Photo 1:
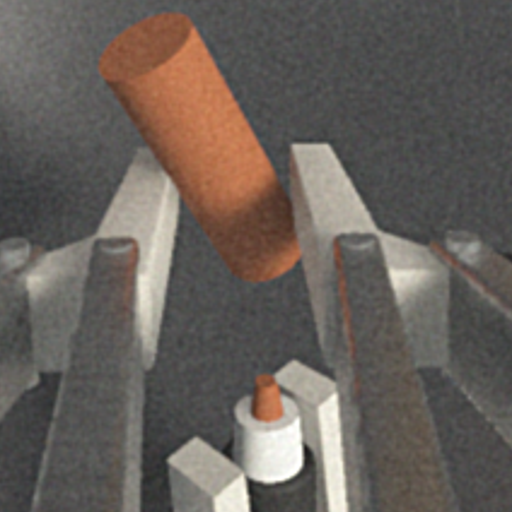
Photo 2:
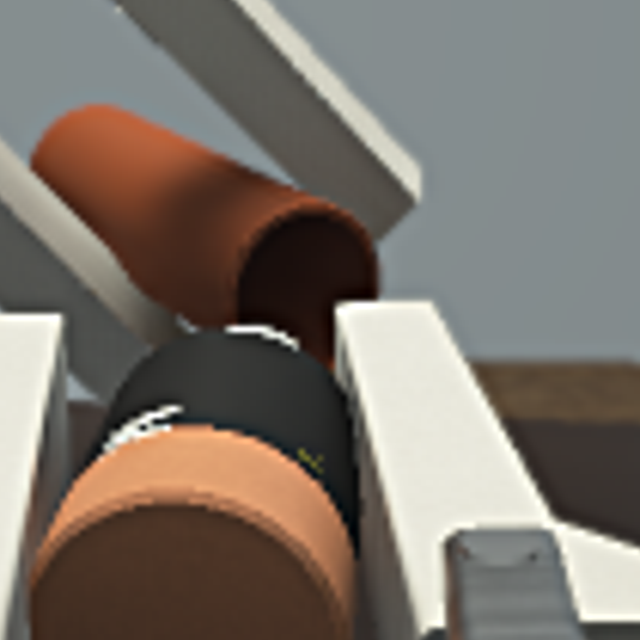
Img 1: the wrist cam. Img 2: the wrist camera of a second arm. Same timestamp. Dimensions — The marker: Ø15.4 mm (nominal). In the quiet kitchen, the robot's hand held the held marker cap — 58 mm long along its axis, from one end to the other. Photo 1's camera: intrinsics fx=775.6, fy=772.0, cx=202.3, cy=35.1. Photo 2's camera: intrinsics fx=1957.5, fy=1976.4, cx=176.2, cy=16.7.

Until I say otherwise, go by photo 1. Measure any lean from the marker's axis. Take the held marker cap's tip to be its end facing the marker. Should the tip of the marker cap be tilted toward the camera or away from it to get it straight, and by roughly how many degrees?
Toward the camera, 25°
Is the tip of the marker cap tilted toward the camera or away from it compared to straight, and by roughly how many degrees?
Away from the camera, 25°
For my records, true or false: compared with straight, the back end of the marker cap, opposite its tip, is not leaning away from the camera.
True
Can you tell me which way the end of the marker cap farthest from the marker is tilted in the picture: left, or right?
Left
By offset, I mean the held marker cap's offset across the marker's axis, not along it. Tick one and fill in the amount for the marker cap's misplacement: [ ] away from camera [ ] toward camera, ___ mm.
Away from camera, 2.8 mm
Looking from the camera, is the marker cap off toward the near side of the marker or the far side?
Far side
